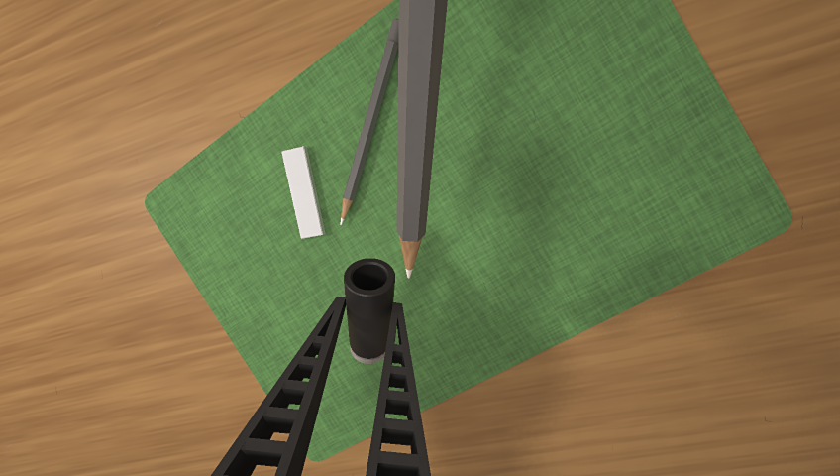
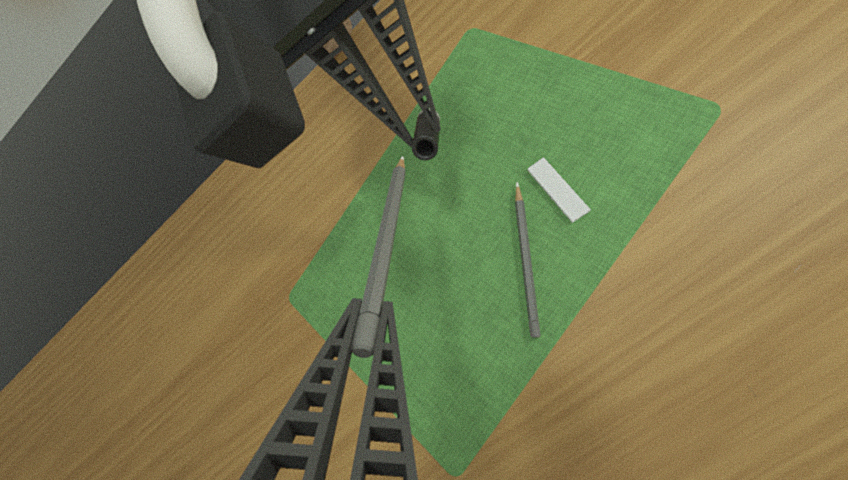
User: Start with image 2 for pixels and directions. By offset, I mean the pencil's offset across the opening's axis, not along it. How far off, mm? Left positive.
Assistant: 14.2 mm

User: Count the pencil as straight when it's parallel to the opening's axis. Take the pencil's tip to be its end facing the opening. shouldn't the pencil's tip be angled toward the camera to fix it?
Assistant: yes

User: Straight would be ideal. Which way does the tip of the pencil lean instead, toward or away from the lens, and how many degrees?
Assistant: Away from the lens, 3°

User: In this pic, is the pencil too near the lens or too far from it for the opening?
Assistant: Too far

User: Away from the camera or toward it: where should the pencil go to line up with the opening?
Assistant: Toward it
